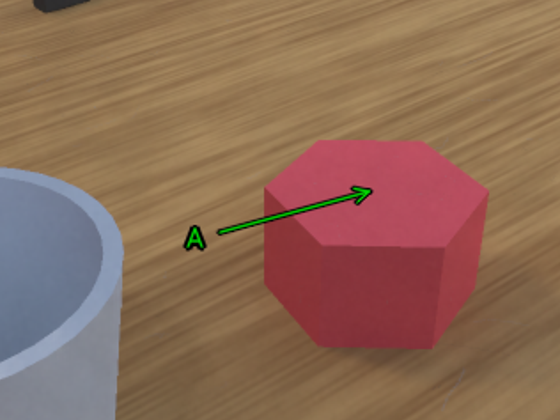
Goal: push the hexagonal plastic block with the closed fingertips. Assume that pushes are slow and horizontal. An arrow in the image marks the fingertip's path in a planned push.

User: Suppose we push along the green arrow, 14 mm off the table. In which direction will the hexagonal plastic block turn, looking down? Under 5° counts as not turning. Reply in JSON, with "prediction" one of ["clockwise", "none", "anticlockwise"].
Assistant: {"prediction": "clockwise"}
